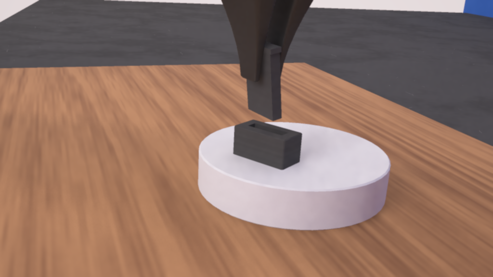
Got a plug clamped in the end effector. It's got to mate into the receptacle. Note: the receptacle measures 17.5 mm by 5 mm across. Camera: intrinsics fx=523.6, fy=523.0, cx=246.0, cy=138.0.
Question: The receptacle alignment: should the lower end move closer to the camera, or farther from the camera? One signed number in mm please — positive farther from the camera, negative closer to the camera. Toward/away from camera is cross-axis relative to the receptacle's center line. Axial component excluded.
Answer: 2.6
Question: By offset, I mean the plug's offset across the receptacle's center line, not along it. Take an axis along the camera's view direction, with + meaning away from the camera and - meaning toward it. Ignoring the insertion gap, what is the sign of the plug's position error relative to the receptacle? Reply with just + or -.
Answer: -
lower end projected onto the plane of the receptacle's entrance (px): (263, 130)
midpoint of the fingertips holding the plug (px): (260, 78)
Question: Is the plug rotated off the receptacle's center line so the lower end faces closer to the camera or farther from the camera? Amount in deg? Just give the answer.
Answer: farther, 7 degrees
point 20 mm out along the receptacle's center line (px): (271, 82)
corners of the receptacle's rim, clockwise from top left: (247, 125), (254, 123), (288, 132), (281, 135)
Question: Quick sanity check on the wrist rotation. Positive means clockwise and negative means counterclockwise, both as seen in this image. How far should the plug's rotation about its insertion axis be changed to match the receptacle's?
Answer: -17°
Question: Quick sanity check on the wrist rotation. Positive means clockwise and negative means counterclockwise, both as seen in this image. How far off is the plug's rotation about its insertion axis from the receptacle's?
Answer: 17°
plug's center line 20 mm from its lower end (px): (262, 67)
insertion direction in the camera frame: [-0.05, 0.94, 0.33]
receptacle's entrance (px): (268, 129)
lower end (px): (264, 113)
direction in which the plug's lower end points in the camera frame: [0.06, 0.90, 0.43]
